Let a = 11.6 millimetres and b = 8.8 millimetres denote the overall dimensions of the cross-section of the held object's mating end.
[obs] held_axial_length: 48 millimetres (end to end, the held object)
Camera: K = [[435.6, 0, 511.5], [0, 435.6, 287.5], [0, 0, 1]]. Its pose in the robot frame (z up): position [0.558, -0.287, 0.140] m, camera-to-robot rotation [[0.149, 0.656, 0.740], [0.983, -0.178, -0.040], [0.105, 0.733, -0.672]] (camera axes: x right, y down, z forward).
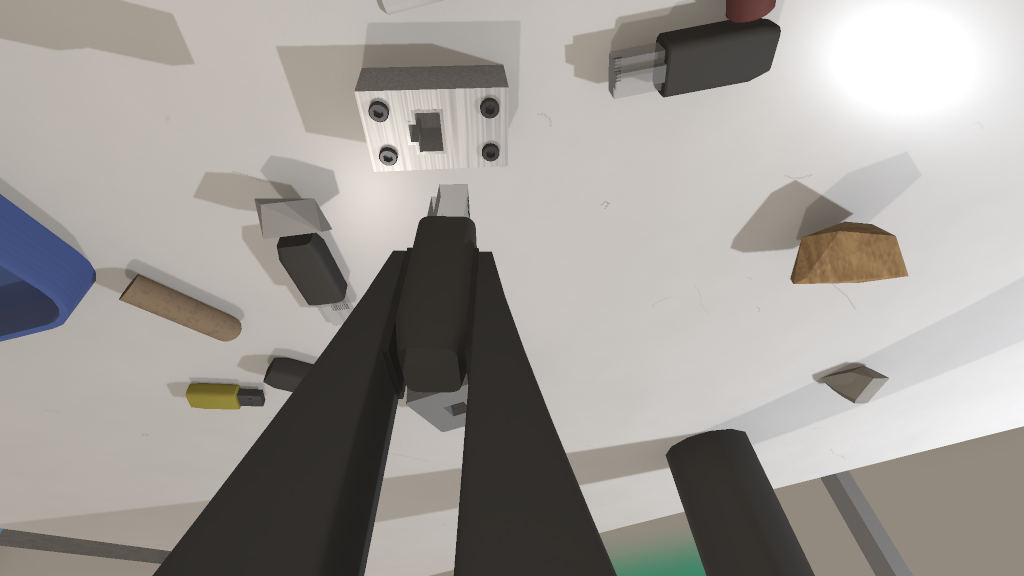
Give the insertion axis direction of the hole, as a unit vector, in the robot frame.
[0.00, 0.00, -1.00]
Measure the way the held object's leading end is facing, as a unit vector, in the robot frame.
[0.05, 0.10, -0.99]
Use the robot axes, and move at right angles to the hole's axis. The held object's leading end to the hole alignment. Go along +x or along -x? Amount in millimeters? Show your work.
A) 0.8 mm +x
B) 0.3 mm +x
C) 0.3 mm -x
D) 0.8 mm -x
Move right ≈ -7.0 mm, along [0.27, 0.96, 0.00]
Move to the far side ≈ 1.1 mm, along [0.96, -0.27, 0.00]
x: -7.0 × 0.27 + 1.1 × 0.96 = -0.8 mm
Answer: D
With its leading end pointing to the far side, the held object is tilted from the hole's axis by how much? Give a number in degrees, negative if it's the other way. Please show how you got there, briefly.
Leading end at (455, 204)
30 mm back along its center line: (442, 294)
If it were straight, that would be at (458, 297)
The difference has a component of 2.0 px to the near side
At about 3.43 px/mm, that's 2.0 / 3.43 = 0.6 mm
Its back end leans asin(0.6 / 30) = 1° that way, so its leading end points to the far side
Answer: 1
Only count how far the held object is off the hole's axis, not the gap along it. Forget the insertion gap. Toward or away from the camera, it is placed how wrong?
Too much toward the camera
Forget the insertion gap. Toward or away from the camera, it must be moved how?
Away from the camera
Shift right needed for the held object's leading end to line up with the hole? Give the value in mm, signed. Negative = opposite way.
-7.0
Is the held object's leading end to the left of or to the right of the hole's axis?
Right
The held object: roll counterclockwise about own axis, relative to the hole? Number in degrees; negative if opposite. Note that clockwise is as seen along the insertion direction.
0
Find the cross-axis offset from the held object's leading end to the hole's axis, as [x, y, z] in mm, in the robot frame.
[-0.9, -7.0, 0.0]
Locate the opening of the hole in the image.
(429, 132)
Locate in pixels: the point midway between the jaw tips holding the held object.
(446, 274)
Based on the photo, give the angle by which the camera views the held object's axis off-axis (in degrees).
35
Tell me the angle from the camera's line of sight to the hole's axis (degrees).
28
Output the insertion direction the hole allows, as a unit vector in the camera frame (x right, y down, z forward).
[-0.11, -0.73, 0.67]
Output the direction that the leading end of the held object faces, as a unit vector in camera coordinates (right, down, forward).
[0.00, -0.72, 0.70]
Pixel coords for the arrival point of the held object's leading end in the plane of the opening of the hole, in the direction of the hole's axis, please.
(453, 130)
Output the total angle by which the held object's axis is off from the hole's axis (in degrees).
6
